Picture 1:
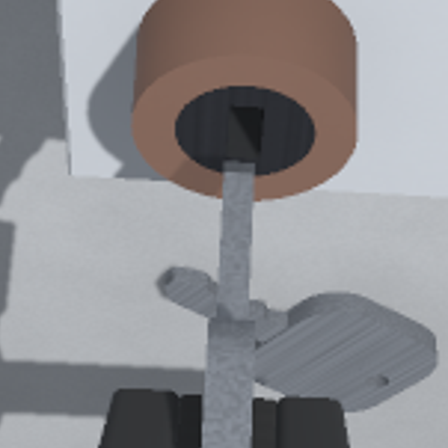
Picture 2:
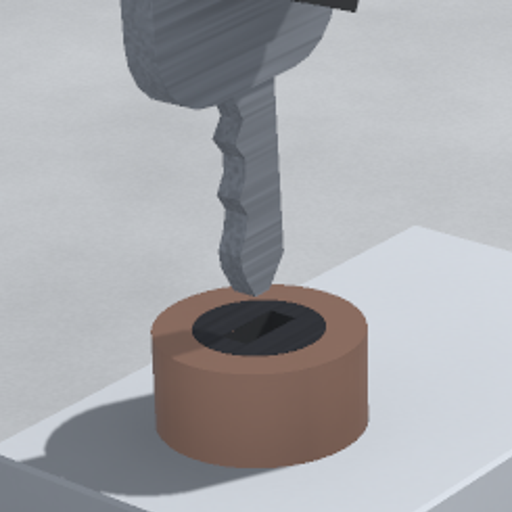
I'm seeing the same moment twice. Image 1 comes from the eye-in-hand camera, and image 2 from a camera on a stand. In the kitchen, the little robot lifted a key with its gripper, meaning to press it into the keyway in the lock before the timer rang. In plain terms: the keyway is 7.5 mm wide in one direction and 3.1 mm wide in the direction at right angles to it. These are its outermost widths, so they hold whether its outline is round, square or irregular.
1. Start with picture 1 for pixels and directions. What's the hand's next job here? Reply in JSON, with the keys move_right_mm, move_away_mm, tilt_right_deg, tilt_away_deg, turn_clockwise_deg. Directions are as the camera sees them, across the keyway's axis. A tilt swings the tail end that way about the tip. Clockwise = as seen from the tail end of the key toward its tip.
{"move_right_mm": 0.5, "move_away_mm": -0.4, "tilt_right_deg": 1, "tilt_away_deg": -1, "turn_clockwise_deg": 1}
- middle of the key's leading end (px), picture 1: (239, 169)
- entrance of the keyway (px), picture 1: (245, 132)
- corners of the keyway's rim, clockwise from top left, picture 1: (230, 105), (264, 107), (259, 158), (226, 156)
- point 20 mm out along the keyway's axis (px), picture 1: (240, 313)
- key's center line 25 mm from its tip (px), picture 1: (227, 408)
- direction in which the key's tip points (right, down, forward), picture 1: [0.01, -0.89, 0.46]
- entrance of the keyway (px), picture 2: (259, 327)
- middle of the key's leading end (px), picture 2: (251, 290)
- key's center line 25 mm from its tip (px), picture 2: (236, 41)
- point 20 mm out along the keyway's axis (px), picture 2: (252, 132)
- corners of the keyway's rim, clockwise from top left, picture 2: (221, 336), (271, 310), (295, 318), (246, 344)
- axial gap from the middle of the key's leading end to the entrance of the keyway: 4.0 mm
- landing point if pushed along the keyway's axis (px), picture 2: (252, 327)
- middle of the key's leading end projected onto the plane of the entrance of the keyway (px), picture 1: (240, 135)
